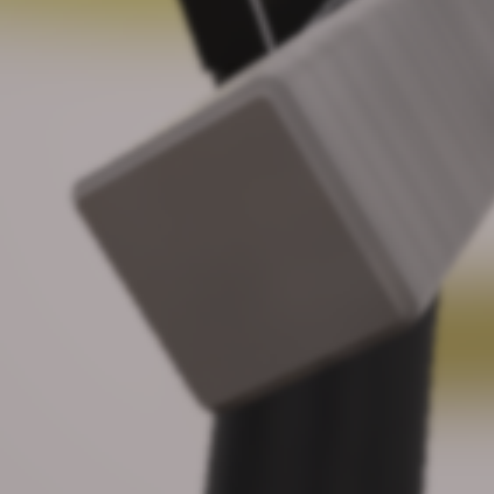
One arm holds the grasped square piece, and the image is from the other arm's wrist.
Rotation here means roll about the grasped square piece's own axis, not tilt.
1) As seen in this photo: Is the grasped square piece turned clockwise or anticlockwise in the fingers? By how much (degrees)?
17° anticlockwise
